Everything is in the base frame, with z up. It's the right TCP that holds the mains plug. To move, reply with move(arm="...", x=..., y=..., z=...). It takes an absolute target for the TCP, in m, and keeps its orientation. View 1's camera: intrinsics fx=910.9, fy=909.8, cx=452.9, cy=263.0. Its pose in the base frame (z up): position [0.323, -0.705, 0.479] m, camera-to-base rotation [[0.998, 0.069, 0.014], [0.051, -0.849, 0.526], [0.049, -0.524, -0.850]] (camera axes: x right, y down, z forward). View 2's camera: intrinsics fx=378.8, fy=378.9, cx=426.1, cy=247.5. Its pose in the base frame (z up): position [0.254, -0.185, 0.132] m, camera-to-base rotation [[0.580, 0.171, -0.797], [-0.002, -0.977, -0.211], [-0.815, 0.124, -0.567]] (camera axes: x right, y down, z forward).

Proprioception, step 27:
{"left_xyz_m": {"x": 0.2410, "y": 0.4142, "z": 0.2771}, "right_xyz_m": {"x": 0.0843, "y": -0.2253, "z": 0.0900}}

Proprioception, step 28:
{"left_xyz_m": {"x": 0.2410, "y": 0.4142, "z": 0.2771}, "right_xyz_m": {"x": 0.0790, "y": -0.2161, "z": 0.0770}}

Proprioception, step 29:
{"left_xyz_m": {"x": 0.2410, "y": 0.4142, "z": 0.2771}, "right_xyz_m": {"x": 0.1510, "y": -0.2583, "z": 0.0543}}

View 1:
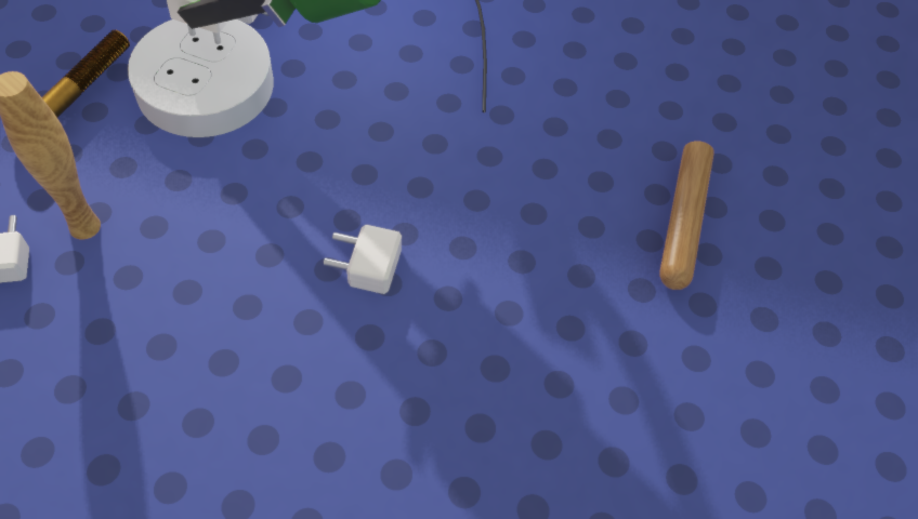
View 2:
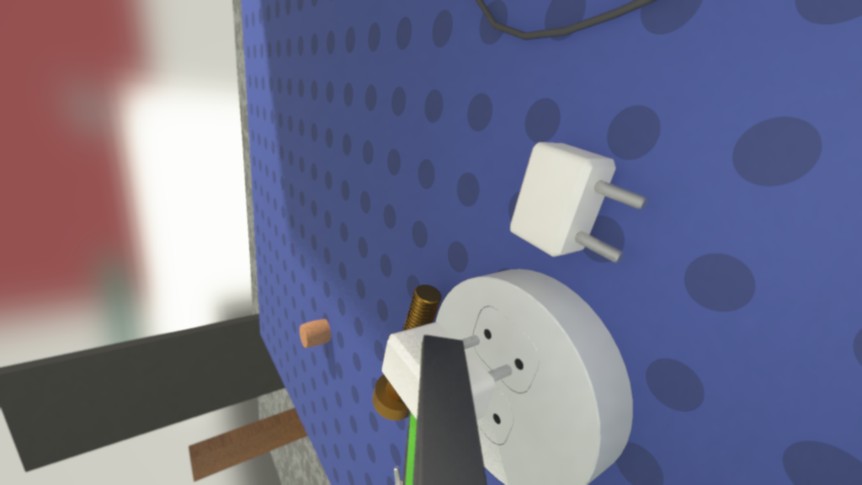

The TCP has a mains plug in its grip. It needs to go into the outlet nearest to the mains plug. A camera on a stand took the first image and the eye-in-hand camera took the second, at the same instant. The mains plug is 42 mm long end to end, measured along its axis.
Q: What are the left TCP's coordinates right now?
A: {"x": 0.2410, "y": 0.4142, "z": 0.2771}
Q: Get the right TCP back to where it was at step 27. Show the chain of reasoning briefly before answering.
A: Now at {"x": 0.1510, "y": -0.2583, "z": 0.0543}
Move by {"x": -0.0667, "y": 0.0330, "z": 0.0357}
x: 0.1510 - 0.0667 = 0.0843
y: -0.2583 + 0.0330 = -0.2253
z: 0.0543 + 0.0357 = 0.0900
Final answer: move(arm="right", x=0.0843, y=-0.2253, z=0.0900)
